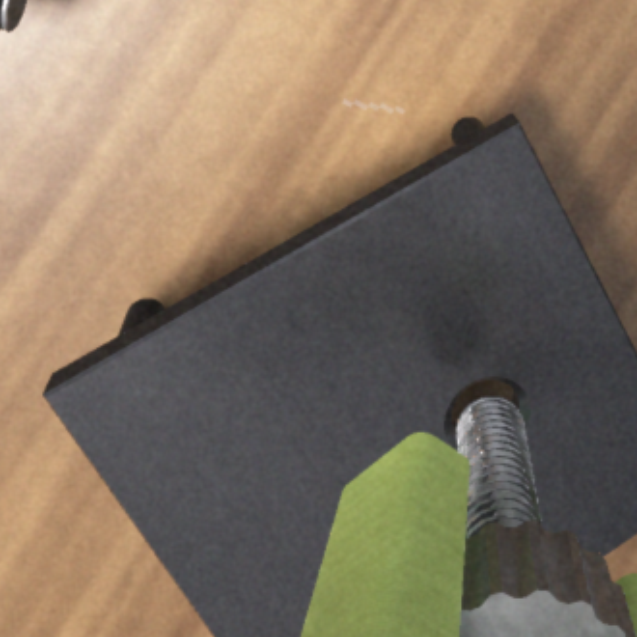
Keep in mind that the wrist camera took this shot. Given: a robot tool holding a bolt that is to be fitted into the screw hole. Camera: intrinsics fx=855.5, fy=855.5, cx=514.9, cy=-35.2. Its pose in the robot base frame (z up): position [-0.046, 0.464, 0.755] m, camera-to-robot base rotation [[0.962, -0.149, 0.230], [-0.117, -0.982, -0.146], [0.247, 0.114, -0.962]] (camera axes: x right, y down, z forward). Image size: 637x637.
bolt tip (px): (490, 428)
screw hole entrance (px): (487, 418)
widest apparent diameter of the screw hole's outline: 73 px
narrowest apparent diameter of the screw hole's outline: 61 px
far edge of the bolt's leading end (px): (500, 459)
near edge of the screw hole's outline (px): (477, 388)
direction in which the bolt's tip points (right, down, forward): [-0.09, -0.04, 1.00]
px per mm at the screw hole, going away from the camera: 7.2
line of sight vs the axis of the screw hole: 36.5°
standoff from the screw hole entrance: 9 mm
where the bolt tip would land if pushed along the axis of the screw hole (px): (474, 381)

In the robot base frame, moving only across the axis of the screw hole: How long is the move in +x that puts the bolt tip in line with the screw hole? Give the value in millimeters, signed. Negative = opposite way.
+1

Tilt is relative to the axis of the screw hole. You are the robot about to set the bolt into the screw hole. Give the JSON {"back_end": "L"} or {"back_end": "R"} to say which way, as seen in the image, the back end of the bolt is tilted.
{"back_end": "L"}

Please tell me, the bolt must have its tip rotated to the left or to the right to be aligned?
To the left.

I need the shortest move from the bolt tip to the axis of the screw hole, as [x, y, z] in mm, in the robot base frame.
[1.1, -5.3, 0.0]

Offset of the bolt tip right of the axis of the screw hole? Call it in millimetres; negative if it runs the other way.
0

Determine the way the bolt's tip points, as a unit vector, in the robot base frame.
[0.15, -0.10, -0.98]

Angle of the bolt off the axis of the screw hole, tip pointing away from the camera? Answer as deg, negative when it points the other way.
+7.1

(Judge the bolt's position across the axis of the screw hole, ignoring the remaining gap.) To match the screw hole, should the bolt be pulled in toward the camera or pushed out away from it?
Pushed out

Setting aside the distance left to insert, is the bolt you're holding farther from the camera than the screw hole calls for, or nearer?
Nearer

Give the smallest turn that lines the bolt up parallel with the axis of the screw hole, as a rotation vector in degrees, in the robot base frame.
[6, 9, 0]
